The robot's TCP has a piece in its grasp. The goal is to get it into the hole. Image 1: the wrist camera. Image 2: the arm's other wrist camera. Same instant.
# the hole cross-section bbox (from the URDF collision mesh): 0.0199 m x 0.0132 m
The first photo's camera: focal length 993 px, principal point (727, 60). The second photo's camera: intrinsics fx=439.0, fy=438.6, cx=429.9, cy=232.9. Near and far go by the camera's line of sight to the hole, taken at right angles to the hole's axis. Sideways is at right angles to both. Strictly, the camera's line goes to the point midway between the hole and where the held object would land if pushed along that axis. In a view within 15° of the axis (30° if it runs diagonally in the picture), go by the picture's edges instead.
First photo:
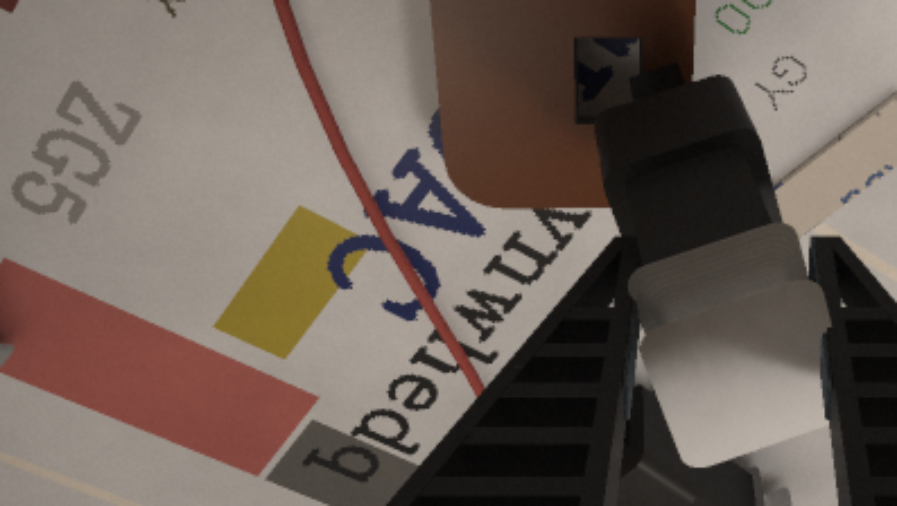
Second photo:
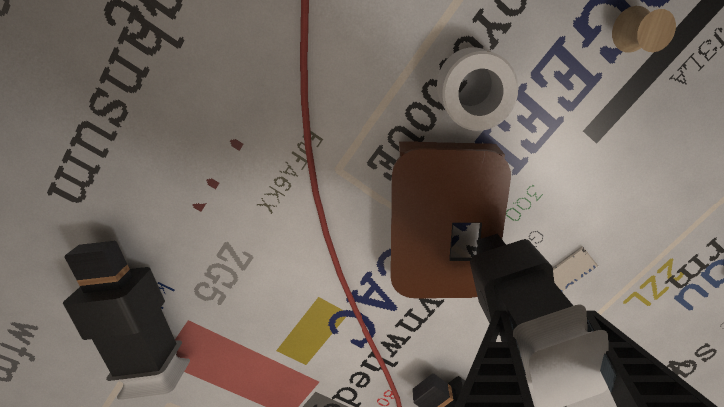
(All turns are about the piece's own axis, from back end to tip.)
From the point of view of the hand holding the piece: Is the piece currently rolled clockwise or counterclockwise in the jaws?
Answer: Counterclockwise
